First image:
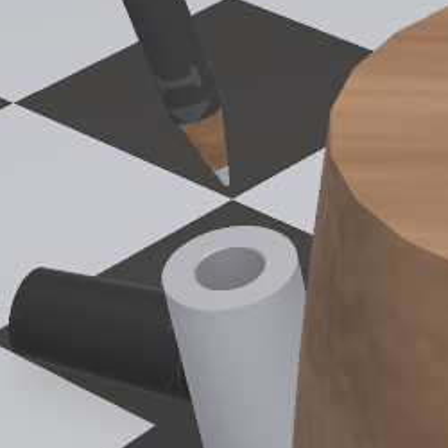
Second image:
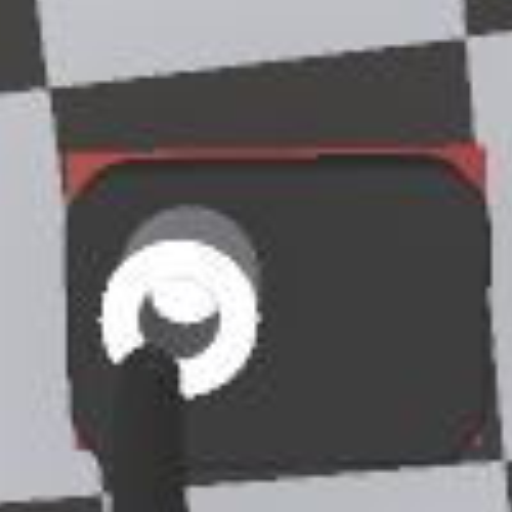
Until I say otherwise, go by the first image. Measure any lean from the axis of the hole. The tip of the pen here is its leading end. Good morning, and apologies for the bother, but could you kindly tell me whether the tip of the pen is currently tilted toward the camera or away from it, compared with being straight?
Toward
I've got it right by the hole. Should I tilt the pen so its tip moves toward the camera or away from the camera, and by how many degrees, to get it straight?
Tip away from the camera, 7°
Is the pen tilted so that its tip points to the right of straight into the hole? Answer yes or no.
yes
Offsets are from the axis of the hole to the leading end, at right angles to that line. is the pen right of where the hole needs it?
yes
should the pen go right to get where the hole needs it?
no
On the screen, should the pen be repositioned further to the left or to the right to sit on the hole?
It should be repositioned further to the left.
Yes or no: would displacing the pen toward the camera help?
Yes
